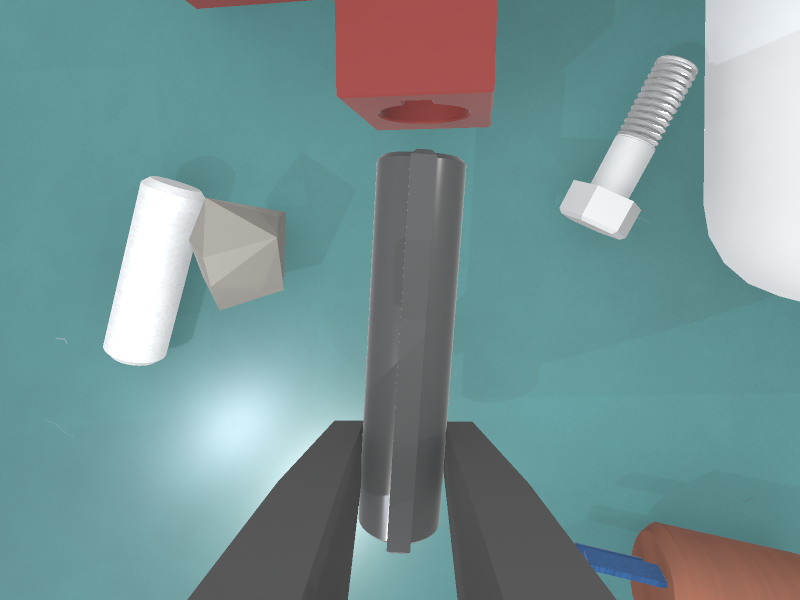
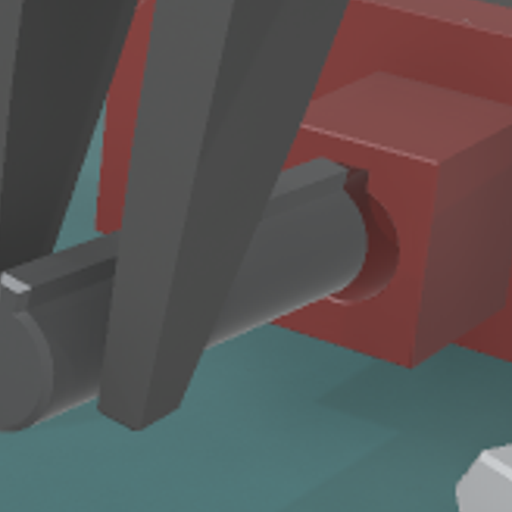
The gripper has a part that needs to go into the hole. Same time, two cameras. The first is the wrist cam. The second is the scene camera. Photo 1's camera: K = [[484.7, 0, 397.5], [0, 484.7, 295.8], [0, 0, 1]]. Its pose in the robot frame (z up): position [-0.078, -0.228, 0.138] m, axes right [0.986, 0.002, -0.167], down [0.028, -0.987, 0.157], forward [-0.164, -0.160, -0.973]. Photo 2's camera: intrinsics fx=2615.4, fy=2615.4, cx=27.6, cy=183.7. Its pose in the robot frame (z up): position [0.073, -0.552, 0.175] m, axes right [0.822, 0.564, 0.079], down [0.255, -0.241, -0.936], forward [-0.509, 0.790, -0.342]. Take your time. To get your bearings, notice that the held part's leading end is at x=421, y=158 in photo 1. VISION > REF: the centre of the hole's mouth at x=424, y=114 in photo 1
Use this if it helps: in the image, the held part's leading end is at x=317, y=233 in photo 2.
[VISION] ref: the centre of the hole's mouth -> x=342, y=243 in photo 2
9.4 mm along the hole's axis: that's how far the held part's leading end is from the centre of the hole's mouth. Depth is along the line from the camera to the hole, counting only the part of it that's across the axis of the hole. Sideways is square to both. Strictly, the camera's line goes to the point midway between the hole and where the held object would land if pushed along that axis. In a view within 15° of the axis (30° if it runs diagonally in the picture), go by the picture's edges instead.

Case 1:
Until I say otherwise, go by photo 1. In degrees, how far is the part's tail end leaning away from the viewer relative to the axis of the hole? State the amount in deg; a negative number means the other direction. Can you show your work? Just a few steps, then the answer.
Leading end at x=421, y=158
50 mm back along its center line: x=406, y=392
If it were straight, that would be at x=419, y=391
The difference has a component of 2.4 px toward the viewer
At about 1.61 px/mm, that's 2.4 / 1.61 = 1.5 mm
Its tail end leans asin(1.5 / 50) = 2° that way, so its leading end points away from the viewer
Final answer: -2
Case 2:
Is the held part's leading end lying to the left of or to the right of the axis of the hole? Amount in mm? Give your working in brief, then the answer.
Leading end at x=421, y=158, hole at x=424, y=114
Gap along the axis ≈ 9.4 mm
Pushed straight in, it lands at x=422, y=110
Its miss has a component of 2.1 px to the left
Scale that way ≈ 4.85 px/mm
Offset = 2.1 / 4.85 = 0.4 mm
Final answer: 0.4 mm left
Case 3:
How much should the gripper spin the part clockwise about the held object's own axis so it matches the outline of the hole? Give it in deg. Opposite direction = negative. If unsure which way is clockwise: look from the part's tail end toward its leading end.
-9
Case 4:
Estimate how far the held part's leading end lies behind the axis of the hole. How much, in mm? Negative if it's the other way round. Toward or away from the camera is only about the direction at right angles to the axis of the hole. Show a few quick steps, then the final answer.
Photo 1: leading end at x=421, y=158, hole at x=424, y=114
Photo 2: leading end at x=317, y=233, hole at x=342, y=243
Let g be the gap along the axis, d the offset away from photo 1's camera, and s the offset to the right in photo 1
s ≈ -0.4 mm
In photo 1 it looks 8.4 mm out along the axis: 0.98 g + 0.2 d = 8.4
In photo 2 it looks -3.1 mm across the axis (down is positive): 0.67 d + 0.74 s = -3.1
Solving: g = 9.4 mm, d = -4.2 mm
Final answer: -4.2
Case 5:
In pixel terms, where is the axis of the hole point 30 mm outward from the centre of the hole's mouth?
x=422, y=257
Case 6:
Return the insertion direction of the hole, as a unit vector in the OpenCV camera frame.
[0.00, -0.99, -0.16]
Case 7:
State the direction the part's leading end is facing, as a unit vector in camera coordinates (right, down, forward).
[0.06, -0.99, -0.13]
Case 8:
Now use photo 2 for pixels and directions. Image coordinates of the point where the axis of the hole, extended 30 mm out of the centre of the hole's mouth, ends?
x=245, y=296
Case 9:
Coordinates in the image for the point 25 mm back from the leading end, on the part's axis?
x=227, y=269
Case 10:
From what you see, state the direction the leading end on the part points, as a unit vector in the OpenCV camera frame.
[0.60, -0.19, 0.77]
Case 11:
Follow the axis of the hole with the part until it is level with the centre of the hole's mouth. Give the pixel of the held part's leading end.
x=346, y=218
